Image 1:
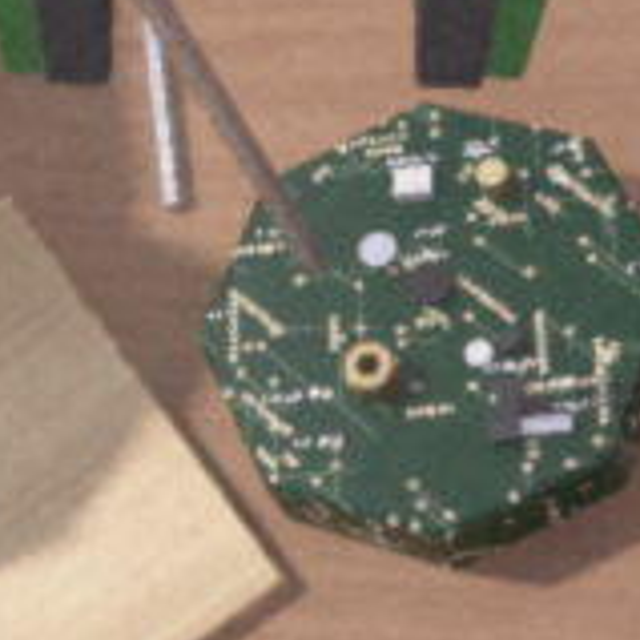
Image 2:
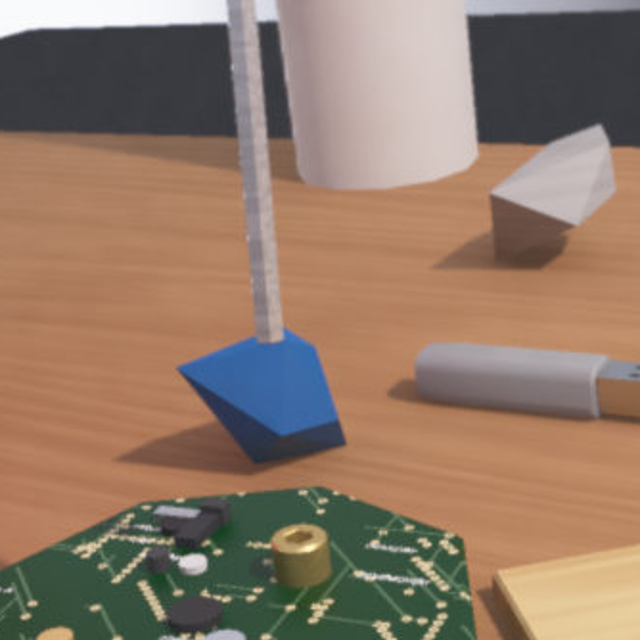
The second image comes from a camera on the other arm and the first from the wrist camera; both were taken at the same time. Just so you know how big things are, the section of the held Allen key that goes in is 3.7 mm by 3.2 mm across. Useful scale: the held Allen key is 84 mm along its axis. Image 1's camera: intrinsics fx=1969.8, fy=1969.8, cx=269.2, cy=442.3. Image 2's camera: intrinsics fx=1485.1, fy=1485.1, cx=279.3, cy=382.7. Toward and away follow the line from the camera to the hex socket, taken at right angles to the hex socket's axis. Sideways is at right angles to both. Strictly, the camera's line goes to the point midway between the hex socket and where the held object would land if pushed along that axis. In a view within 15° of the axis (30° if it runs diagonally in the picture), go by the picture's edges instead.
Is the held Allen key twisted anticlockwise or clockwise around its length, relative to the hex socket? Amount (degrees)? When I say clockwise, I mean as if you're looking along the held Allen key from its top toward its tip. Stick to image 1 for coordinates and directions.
Can't tell exactly from this view: somewhere between 6 degrees clockwise and 28 degrees anticlockwise. I'd look again from closer, or from another side.
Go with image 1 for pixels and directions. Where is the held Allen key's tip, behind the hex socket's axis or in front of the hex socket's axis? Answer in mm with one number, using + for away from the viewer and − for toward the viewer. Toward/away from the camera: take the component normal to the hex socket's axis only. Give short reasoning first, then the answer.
Image 1: tip at (318,266), hex socket at (367,364)
Image 2: tip at (270,341), hex socket at (298,536)
Let g be the gap along the axis, d the offset away from image 1's camera, and s the offset to the right in image 1
s ≈ 0.0 mm
In image 1 it looks 14.3 mm out along the axis: 0.45 g + 0.89 d = 14.3
In image 2 it looks 23.6 mm out along the axis: 0.89 g - 0.46 d + 0.04 s = 23.6
Solving: g = 27.6 mm, d = 2.1 mm
Answer: 2.1
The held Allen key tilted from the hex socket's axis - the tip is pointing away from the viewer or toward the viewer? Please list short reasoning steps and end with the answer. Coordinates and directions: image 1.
Tip at (318,266)
50 mm back along its center line: (216,103)
If it were straight, that would be at (213,59)
The difference has a component of 38.9 px toward the viewer
At about 7.72 px/mm, that's 38.9 / 7.72 = 5.0 mm
Its top leans asin(5.0 / 50) = 6° that way, so its tip points away from the viewer
Answer: away
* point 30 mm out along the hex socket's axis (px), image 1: (320,271)
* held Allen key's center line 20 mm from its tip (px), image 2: (255,175)
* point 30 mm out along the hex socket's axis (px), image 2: (268,317)
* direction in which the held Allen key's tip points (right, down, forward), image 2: [0.08, 0.96, 0.27]
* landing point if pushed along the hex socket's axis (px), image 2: (297,544)
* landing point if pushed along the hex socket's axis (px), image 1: (361,352)
